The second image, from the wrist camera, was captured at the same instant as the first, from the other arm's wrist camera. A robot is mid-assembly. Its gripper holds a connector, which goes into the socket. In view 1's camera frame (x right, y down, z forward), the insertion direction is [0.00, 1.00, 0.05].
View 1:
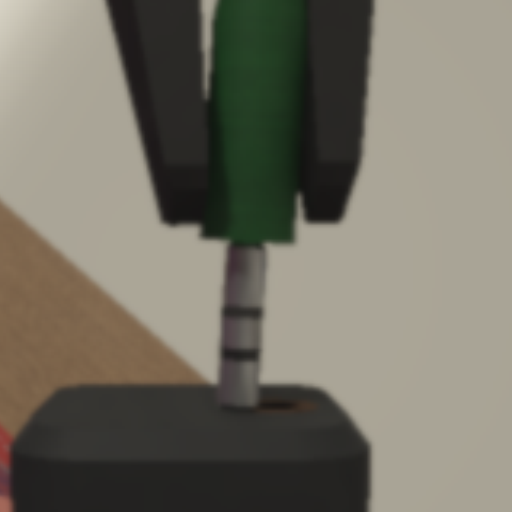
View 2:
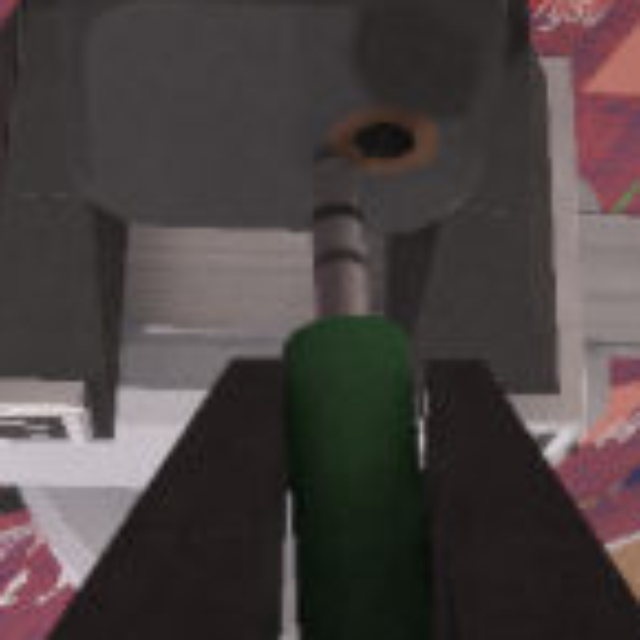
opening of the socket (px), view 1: (274, 406)
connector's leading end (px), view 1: (236, 408)
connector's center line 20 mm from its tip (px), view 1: (251, 168)
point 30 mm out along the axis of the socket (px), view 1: (275, 52)
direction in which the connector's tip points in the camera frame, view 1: [-0.06, 1.00, 0.05]
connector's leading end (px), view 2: (332, 166)
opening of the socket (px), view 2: (384, 141)
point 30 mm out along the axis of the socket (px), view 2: (396, 573)
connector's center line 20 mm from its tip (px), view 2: (352, 434)
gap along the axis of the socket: 0 mm
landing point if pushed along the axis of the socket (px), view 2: (332, 163)
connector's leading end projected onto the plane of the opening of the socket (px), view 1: (236, 411)
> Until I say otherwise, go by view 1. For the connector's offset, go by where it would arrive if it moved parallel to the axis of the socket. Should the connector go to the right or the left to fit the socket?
It should go to the right.
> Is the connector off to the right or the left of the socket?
It's off to the left.
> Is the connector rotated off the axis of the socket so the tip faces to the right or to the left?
left
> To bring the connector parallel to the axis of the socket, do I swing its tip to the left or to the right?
right
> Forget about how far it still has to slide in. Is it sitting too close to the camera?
Yes
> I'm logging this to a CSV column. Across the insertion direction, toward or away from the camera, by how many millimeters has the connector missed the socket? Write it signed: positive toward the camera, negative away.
3
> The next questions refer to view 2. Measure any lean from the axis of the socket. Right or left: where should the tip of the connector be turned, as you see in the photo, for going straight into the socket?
right
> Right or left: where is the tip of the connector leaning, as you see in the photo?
left
